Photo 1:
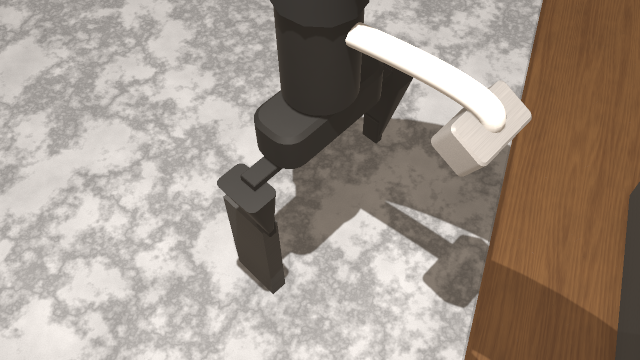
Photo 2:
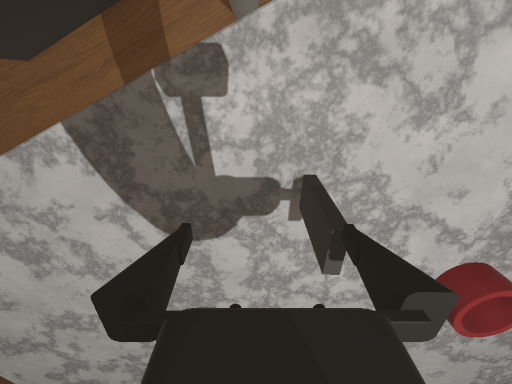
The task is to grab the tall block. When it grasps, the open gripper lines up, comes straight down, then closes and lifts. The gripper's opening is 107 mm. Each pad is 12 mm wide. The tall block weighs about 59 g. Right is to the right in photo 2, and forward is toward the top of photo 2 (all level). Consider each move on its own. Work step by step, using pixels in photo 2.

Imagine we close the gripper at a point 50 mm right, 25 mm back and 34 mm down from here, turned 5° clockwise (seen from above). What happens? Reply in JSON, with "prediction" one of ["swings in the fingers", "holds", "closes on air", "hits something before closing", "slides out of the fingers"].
Open fingertips: (261, 226) and (377, 236)
Their height above the table: 74 mm
Way in: clear.
The fingers overlap it by 32 mm from their tips.
Width at the pads: 14 mm
Once gripped, the pads press on it head-on.
Weight: about 59 g
Center of mass: (318, 216), 3 mm horizontally from the middle of where it's gripped
The pads can hold that.
Answer: {"prediction": "holds"}

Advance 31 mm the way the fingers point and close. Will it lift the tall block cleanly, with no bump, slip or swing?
Open fingertips: (201, 208) and (329, 209)
Their height above the table: 77 mm
Way in: a finger hits the tall block at (340, 238).
Answer: No.
